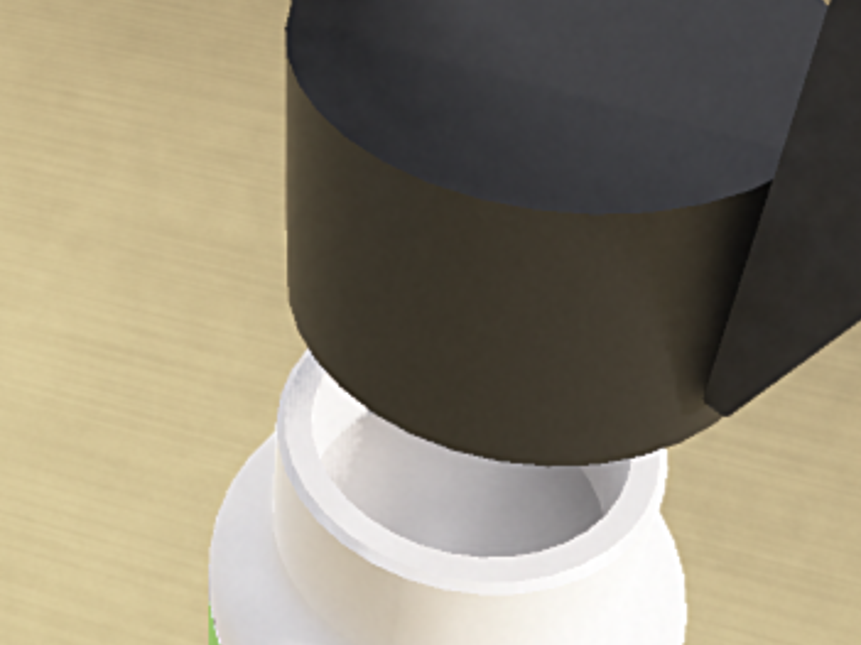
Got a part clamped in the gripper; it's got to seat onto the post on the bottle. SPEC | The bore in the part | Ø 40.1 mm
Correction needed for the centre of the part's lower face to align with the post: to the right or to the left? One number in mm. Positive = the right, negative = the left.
-2.5
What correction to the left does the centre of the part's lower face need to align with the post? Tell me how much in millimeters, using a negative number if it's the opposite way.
2.5
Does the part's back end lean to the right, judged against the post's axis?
No
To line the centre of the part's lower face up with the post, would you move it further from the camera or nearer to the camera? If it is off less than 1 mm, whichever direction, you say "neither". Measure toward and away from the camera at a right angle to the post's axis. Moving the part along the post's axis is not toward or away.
Nearer
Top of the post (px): x=470, y=425
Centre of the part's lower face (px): x=525, y=281
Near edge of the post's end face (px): x=440, y=575
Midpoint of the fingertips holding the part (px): x=515, y=246
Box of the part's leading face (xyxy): [288, 134, 773, 467]
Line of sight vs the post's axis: 42°
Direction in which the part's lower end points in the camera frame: [0.03, 0.74, 0.68]
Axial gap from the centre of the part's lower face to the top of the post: 17.5 mm
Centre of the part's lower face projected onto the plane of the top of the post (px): x=500, y=406
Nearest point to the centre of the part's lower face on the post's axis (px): x=493, y=300
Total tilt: 2°
